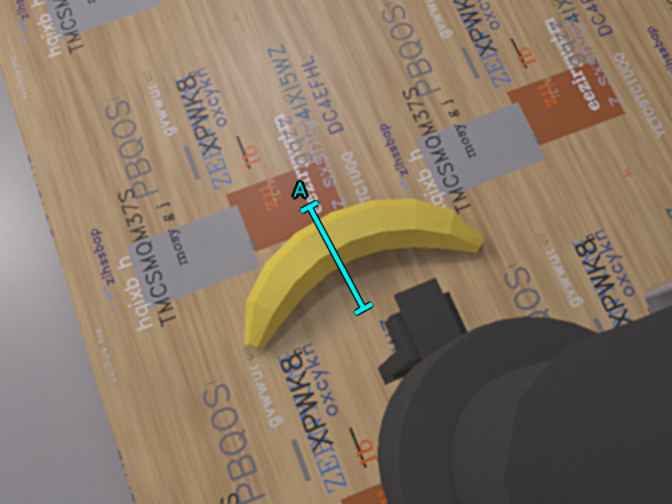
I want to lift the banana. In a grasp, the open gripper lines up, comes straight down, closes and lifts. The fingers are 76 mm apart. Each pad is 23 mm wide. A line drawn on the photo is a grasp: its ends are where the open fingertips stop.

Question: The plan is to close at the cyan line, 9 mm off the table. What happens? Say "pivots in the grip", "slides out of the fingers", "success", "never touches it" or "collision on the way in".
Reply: success
